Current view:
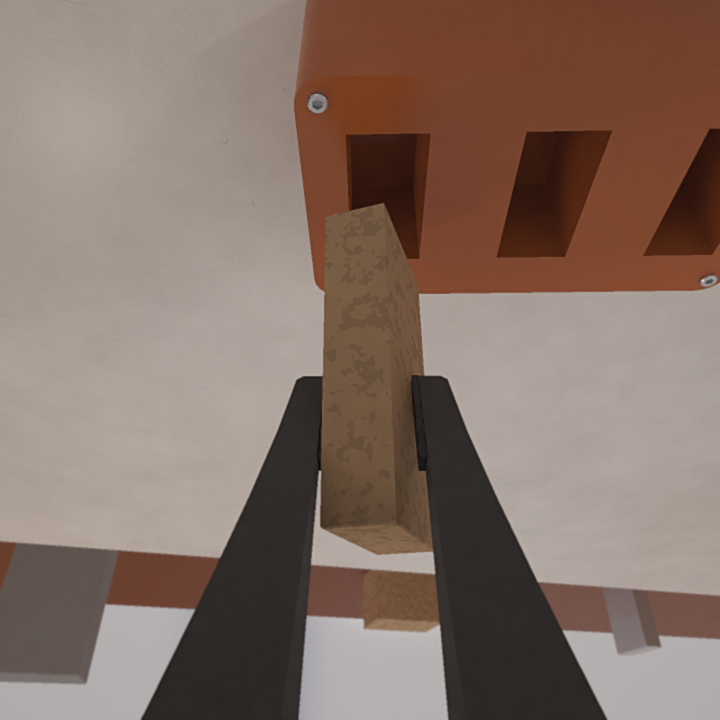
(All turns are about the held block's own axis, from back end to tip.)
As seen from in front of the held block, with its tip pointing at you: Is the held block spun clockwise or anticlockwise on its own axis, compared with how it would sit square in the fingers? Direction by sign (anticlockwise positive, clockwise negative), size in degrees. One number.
-17
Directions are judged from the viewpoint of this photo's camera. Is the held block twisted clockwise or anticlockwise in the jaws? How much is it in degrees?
anticlockwise, 17°
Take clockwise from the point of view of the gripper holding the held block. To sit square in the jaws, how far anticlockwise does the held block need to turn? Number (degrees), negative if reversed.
-17
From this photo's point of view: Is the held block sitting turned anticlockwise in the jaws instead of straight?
yes
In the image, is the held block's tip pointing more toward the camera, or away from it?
away
